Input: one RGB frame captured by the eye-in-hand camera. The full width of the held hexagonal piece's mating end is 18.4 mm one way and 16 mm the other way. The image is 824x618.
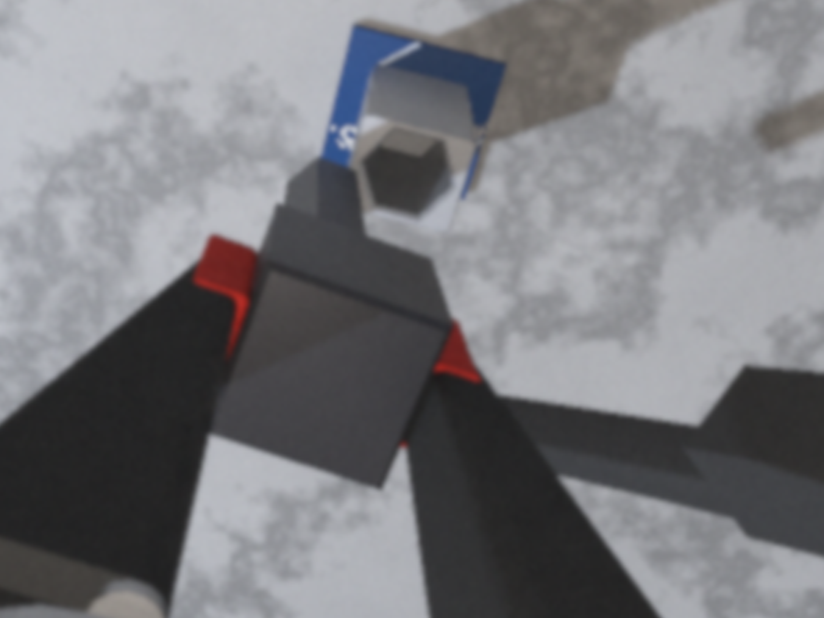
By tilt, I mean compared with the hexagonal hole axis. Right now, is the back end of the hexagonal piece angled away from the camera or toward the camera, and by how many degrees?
Toward the camera, 7 degrees
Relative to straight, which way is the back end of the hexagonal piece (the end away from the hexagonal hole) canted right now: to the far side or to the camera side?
Camera side
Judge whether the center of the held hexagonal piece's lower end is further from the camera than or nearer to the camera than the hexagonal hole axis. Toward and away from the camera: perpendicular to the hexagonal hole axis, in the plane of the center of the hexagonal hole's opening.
further
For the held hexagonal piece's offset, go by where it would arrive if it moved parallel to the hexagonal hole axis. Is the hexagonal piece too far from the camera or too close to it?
Too far from the camera, by 7 mm.
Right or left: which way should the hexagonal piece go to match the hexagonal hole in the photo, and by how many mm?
Right, 18 mm
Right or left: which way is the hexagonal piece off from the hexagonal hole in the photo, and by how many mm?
Left, 18 mm
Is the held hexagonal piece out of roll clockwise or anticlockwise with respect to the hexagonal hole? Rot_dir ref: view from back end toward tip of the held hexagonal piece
clockwise
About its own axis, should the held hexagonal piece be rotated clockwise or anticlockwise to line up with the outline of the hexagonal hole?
anticlockwise
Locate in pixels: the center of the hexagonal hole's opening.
(407, 175)
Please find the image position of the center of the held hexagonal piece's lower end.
(325, 195)
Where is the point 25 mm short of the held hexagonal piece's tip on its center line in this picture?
(325, 224)
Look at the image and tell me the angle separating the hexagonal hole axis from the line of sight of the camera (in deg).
19°
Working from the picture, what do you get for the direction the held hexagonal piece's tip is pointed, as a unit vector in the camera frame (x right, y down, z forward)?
[0.00, -0.33, 0.94]
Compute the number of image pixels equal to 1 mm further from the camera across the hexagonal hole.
4.3
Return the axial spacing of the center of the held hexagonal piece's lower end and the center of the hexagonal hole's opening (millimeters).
3 mm
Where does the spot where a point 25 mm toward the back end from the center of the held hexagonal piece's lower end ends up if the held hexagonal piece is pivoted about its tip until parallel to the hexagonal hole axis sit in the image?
(314, 237)
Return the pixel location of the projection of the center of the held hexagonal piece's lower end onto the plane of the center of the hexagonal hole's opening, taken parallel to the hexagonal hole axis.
(326, 191)
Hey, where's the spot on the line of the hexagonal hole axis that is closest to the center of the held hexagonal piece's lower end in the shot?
(407, 179)
